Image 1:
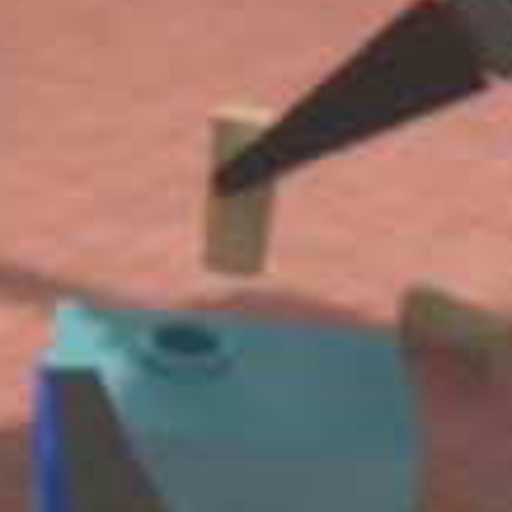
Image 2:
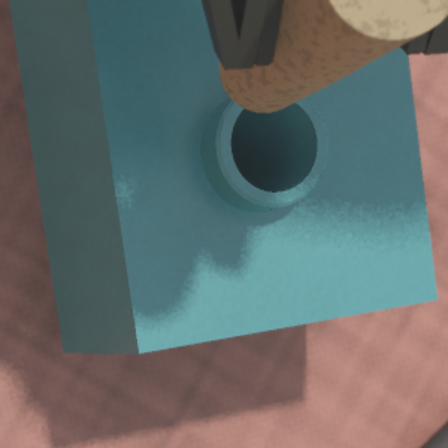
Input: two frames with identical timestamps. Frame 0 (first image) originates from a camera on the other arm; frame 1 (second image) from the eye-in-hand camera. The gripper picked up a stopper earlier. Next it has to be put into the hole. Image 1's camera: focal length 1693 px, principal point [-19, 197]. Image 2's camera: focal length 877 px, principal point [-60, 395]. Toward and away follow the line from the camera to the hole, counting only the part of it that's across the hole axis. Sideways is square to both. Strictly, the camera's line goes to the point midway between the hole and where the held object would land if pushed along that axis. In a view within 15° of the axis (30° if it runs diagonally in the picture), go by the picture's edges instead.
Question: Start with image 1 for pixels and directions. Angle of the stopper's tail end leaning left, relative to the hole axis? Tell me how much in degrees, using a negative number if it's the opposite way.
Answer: -1

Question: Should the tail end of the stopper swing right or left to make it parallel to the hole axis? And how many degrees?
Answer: left, 1 degree

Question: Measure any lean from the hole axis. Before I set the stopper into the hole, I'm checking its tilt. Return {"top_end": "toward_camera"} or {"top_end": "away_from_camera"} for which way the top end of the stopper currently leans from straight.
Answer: {"top_end": "away_from_camera"}

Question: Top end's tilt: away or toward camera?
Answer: away

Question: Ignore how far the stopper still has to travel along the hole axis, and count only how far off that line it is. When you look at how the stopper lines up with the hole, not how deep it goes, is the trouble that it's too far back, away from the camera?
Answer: Yes

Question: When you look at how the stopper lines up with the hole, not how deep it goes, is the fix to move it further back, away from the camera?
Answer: No

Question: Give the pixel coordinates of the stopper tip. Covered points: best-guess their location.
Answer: [232, 269]

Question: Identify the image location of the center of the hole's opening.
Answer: [185, 340]

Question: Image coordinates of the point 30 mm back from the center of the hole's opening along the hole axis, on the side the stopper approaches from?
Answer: [199, 173]

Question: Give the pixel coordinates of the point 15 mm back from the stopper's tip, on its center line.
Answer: [241, 183]

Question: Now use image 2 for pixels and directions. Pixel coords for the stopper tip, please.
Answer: [264, 66]

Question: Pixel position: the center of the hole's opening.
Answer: [274, 144]

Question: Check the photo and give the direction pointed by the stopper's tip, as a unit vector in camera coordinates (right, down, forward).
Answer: [-0.03, -0.06, 1.00]

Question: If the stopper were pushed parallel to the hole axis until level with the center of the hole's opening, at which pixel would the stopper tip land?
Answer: [217, 93]

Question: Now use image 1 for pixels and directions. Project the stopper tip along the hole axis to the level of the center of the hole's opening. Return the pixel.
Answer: [227, 326]

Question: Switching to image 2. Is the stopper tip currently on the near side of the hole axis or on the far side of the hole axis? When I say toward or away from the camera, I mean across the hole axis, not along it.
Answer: near side

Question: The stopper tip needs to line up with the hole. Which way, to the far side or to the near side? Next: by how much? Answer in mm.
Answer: far side, 4.5 mm
